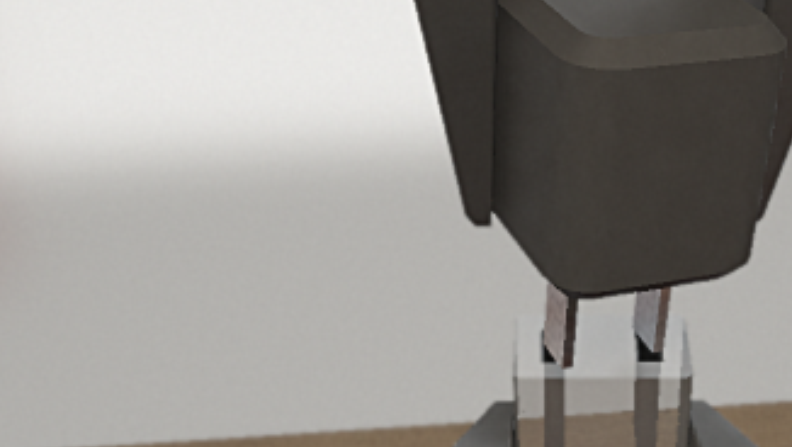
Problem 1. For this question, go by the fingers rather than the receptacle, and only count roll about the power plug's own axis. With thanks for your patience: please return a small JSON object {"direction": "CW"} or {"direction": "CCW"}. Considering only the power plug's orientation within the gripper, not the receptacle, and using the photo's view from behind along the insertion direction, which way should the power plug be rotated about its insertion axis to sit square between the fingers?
{"direction": "CW"}

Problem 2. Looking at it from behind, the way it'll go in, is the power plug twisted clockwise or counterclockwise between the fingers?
counterclockwise

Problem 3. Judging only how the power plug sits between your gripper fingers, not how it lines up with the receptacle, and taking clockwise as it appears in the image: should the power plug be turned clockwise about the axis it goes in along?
Yes

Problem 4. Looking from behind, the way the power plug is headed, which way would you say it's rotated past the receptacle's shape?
Counterclockwise.

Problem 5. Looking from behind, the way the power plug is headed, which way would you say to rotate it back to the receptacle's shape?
Clockwise.

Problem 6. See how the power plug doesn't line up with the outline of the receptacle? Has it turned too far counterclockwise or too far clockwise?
counterclockwise

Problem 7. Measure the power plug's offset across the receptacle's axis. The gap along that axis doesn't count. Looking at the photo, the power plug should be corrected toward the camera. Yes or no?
No

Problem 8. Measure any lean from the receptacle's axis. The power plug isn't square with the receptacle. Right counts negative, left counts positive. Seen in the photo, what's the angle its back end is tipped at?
-4°

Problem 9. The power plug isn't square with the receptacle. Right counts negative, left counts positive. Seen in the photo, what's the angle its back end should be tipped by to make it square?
4°
